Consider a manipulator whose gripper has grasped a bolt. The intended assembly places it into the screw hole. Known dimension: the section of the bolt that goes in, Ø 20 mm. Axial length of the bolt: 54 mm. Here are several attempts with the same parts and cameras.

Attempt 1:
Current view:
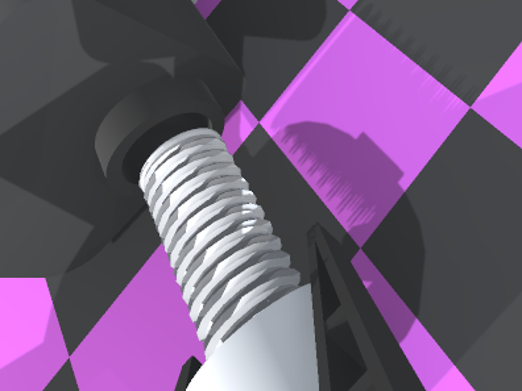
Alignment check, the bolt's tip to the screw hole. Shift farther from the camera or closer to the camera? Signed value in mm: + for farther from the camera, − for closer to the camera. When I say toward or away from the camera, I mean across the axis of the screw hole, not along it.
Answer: -2.3

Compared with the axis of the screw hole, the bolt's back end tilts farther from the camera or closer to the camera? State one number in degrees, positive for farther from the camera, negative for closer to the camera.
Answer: -2

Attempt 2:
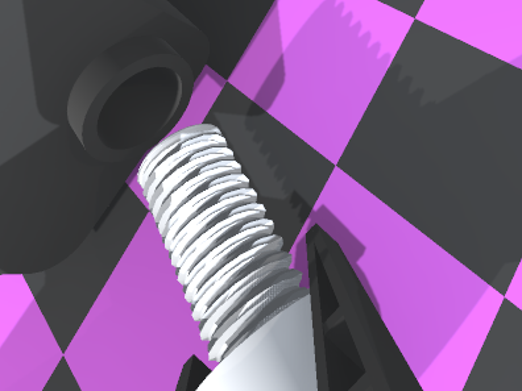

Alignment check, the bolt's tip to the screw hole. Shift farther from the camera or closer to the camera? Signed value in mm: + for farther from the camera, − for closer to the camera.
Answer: -5.5

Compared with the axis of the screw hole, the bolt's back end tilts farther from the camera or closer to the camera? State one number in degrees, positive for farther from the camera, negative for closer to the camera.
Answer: 5
